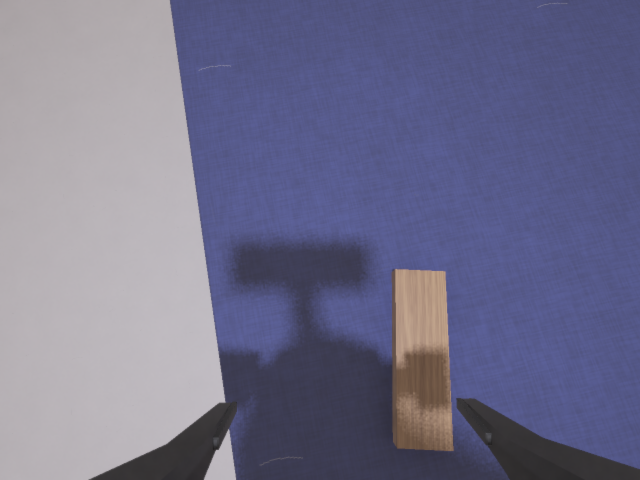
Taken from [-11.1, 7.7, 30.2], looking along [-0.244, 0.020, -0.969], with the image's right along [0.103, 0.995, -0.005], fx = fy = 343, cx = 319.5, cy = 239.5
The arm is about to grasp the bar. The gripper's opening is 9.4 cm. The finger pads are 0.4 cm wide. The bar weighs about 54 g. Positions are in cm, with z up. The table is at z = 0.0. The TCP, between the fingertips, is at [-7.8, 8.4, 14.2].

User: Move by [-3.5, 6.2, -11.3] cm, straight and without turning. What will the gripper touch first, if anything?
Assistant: Nothing

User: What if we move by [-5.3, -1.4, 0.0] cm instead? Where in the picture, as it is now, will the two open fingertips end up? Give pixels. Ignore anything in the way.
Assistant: [203, 286] and [404, 282]

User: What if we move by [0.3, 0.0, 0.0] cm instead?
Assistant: [237, 415] and [457, 411]

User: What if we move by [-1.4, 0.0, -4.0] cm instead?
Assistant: [253, 363] and [423, 360]

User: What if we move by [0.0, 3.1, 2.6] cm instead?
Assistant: [305, 412] and [566, 408]
